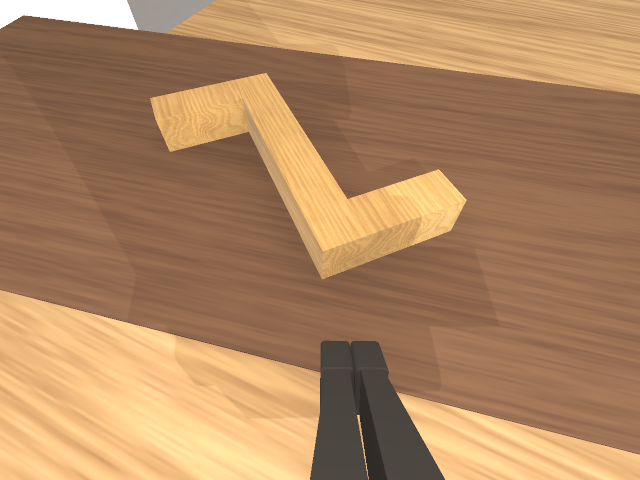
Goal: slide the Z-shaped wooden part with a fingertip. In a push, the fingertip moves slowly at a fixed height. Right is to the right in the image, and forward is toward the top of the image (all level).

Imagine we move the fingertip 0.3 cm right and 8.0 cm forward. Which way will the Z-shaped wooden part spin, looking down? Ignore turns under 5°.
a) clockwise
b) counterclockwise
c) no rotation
b

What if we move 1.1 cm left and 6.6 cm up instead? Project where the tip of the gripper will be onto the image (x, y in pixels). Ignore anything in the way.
(314, 247)

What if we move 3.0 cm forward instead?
(345, 280)

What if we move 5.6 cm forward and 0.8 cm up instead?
(344, 214)

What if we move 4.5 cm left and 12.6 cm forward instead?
(253, 123)
